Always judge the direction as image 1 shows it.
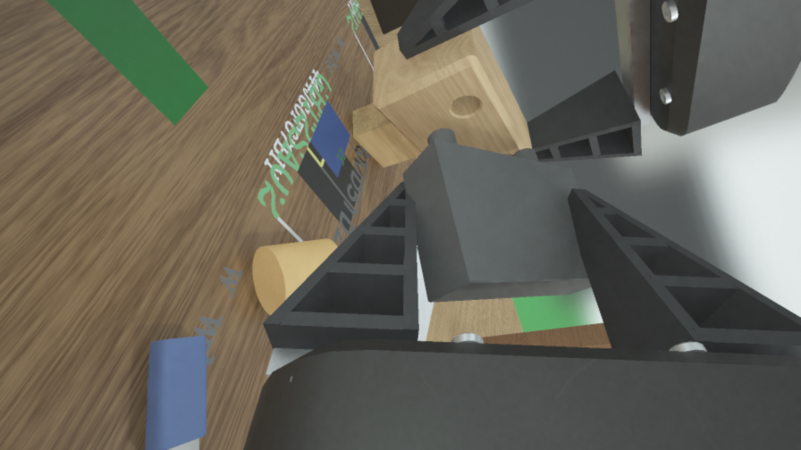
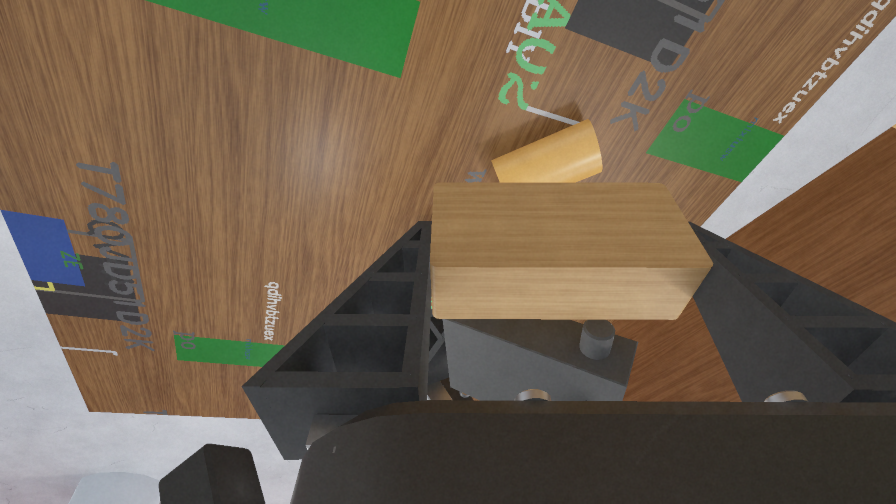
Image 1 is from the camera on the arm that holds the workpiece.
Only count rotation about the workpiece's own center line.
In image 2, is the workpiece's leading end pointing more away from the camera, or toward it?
Toward

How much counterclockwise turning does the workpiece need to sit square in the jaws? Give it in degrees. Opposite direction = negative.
28
